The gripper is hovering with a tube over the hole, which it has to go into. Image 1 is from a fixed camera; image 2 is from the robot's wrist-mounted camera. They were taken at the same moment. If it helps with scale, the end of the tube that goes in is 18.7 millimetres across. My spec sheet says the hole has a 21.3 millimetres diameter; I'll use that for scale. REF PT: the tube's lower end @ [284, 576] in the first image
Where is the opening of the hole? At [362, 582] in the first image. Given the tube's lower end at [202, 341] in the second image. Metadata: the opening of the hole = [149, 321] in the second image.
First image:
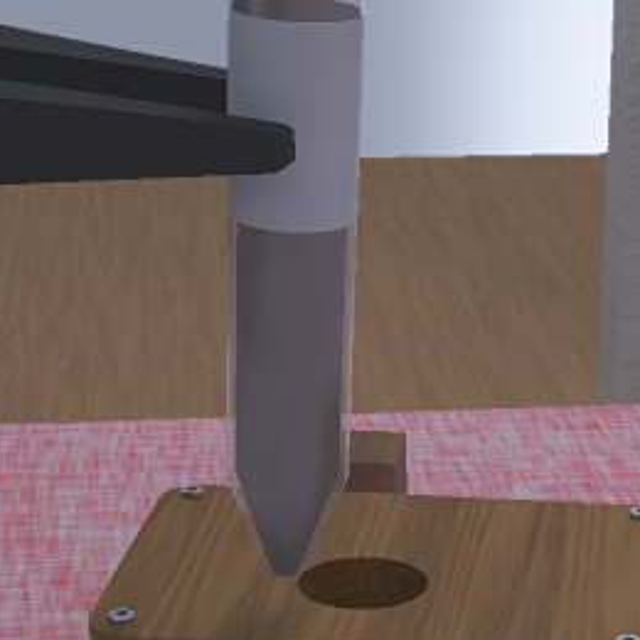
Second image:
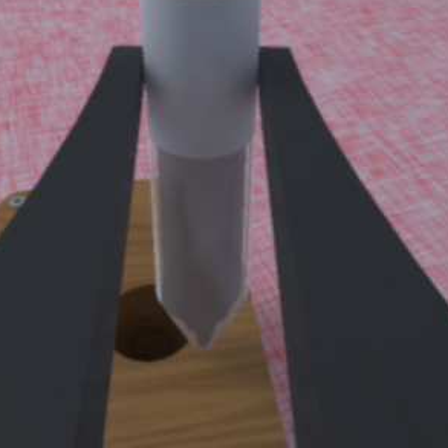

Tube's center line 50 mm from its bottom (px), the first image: [291, 259]
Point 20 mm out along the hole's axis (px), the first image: [360, 465]
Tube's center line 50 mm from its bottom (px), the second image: [201, 156]
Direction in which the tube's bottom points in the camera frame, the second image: [0.00, 0.86, 0.50]
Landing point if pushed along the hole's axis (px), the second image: [202, 356]
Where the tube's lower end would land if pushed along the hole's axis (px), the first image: [285, 606]

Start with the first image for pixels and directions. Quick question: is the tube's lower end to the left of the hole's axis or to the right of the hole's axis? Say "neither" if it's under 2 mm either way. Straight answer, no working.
Left

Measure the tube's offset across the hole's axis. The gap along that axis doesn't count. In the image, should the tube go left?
No

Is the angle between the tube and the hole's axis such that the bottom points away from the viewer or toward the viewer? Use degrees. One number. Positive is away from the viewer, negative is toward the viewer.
0

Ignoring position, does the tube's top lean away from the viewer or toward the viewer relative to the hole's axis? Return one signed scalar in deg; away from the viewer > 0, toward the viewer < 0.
0

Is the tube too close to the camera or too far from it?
Too close

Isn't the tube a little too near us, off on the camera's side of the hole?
Yes

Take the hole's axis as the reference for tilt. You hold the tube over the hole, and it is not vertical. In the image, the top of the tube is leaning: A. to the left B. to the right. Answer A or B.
B

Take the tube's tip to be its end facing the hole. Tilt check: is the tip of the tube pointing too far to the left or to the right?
left
